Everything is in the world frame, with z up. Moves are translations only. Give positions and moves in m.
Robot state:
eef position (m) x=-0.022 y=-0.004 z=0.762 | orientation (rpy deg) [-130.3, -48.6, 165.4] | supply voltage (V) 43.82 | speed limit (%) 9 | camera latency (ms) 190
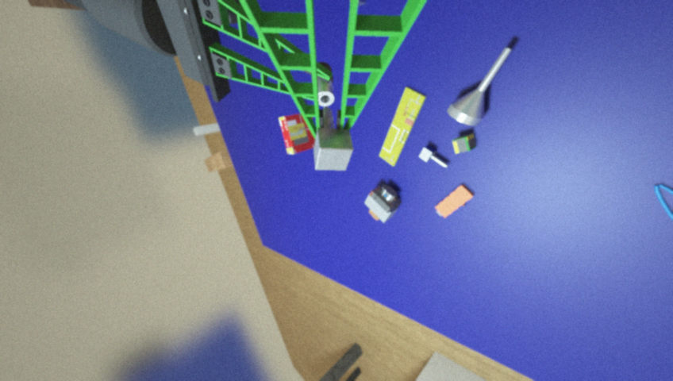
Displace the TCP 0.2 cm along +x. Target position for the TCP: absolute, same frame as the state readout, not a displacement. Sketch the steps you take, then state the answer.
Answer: Now at x=-0.022 y=-0.004 z=0.762
Move by x=0.002 y=0.000 z=0.000
x: -0.022 + 0.002 = -0.020
y: -0.004 + 0.000 = -0.004
z: 0.762 + 0.000 = 0.762
So: x=-0.020 y=-0.004 z=0.762
